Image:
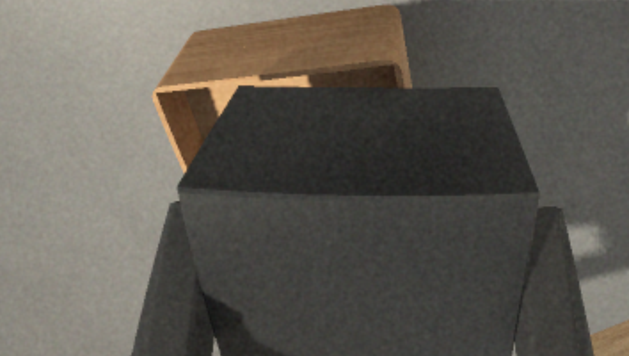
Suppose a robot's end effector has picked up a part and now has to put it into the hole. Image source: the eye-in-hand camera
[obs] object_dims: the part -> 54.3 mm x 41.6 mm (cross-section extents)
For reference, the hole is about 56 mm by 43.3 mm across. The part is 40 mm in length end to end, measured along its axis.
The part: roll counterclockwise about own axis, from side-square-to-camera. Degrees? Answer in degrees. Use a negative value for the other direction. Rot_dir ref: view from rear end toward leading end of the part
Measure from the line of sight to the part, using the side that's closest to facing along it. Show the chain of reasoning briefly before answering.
Across its leading end, its midline runs from (252,168) to (488,170)
Square to the camera, that would run from (251,159) to (487,179)
So it's rolled about 5° counterclockwise
So: 5

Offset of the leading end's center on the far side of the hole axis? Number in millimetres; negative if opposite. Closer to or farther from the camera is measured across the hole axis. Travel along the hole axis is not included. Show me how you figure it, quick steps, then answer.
Leading end at (369,171), hole at (290,157)
Gap along the axis ≈ 7.9 mm
Pushed straight in, it lands at (370,149)
Its miss has a component of 19.6 px toward the camera
Scale that way ≈ 3.28 px/mm
Offset = 19.6 / 3.28 = 6.0 mm
So: -6.0

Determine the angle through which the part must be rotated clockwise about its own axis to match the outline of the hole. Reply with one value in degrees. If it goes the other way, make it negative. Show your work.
Across its leading end, its midline runs from (252,168) to (488,170)
Matched to the hole, that would run from (255,183) to (488,155)
So it's rolled about 9° clockwise
So: -9

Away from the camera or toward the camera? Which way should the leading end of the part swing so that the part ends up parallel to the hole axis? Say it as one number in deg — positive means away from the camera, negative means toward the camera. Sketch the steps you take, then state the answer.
Leading end at (369,171)
30 mm back along its center line: (362,261)
If it were straight, that would be at (363,276)
The difference has a component of 14.3 px toward the camera
At about 3.5 px/mm, that's 14.3 / 3.5 = 4.1 mm
Its rear end leans asin(4.1 / 30) = 8° that way, so its leading end points away from the camera
So: -8

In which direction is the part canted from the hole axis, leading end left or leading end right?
Right

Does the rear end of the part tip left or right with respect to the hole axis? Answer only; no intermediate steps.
Left

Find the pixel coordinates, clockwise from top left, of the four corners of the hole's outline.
(155,93), (393,64), (419,210), (213,226)

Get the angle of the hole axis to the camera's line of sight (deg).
40°
